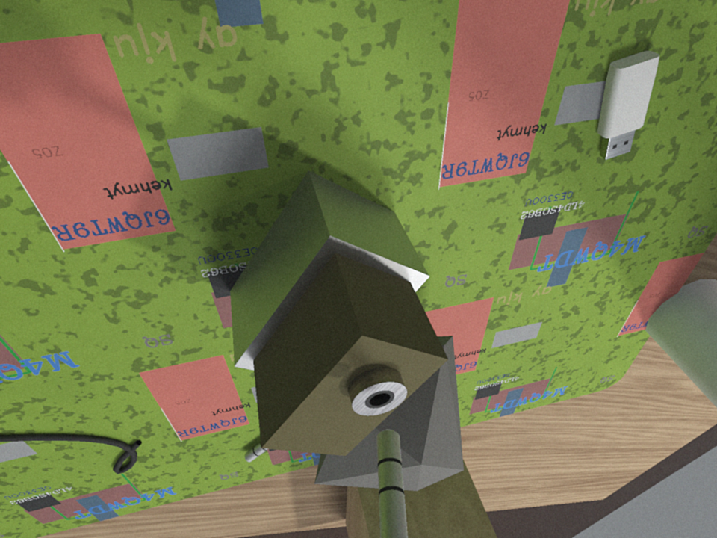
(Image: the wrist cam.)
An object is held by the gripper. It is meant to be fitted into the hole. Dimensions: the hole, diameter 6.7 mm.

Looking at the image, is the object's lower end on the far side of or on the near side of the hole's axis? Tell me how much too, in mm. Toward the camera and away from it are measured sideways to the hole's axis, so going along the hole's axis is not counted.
2 mm to the near side
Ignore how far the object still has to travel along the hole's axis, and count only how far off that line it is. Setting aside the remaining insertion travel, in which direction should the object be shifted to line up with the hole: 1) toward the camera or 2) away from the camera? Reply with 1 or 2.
2
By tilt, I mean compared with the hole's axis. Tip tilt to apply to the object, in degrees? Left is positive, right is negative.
+13°
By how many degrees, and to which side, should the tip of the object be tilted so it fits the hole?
13° to the left
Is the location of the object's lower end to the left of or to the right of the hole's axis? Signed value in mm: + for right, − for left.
-1
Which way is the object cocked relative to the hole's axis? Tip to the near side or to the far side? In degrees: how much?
9° to the far side
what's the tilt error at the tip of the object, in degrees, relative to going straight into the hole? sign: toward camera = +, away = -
-9°
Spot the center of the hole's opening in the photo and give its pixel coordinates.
[379, 399]
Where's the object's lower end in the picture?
[387, 433]
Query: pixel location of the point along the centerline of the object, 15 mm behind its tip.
[390, 486]
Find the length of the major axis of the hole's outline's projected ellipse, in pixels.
22
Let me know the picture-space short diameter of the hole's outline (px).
11
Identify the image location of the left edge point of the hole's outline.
[369, 403]
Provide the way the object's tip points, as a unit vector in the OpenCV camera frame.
[0.00, -0.59, 0.81]
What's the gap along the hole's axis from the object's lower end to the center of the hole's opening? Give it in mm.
12 mm
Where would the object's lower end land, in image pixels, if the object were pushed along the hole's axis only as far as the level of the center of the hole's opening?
[376, 397]
